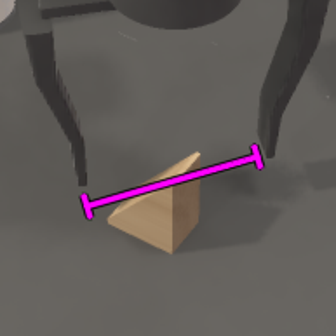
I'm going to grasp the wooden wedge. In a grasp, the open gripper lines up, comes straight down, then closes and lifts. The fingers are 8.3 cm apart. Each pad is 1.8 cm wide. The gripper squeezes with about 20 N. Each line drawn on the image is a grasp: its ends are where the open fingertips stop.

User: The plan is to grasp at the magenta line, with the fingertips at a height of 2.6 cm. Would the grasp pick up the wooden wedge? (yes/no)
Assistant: yes
